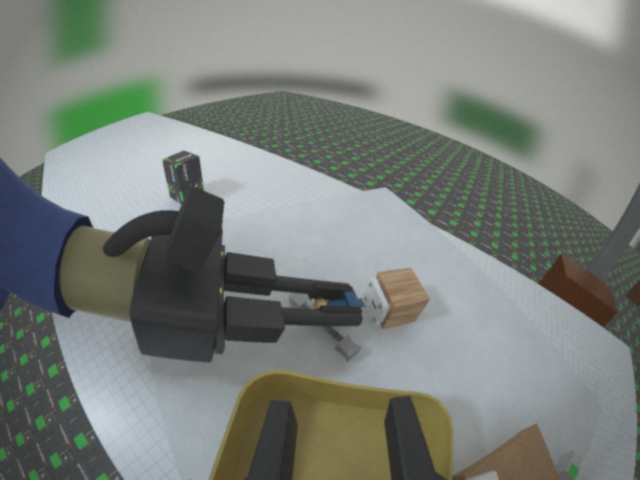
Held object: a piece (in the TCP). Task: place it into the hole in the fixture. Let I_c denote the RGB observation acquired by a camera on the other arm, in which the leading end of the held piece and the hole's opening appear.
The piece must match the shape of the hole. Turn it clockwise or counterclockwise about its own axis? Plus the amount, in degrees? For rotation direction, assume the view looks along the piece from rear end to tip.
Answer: Unclear from this view: probably between 10° clockwise and 32° counterclockwise. I'd look again from closer, or from another side.

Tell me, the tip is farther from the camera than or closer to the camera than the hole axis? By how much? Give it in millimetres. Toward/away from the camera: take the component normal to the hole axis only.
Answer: Hard to tell from this view: probably between 12.0 mm closer and 1.0 mm closer. A closer look or another angle would help.
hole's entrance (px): (373, 304)
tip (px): (363, 303)
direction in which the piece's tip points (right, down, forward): [0.96, -0.02, 0.29]
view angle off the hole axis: 66°
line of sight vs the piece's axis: 65°
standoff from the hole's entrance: 12.9 mm
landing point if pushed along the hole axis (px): (375, 301)
